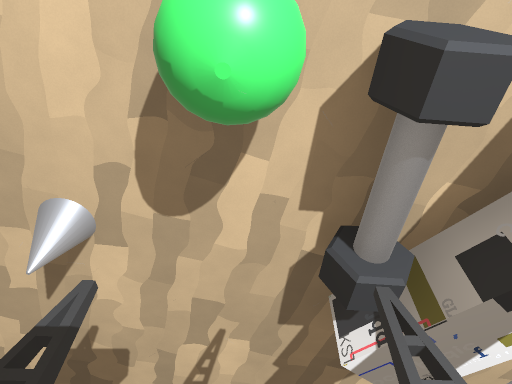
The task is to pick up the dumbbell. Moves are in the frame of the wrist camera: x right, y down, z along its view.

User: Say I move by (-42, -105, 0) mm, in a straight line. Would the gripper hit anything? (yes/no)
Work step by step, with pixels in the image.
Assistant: Path of the gripper's tip: (234, 287) to (125, 16)
Height above the table: 102 mm to 41 mm
After 91 mm, a finger hits the ball at (287, 67).
Answer: yes
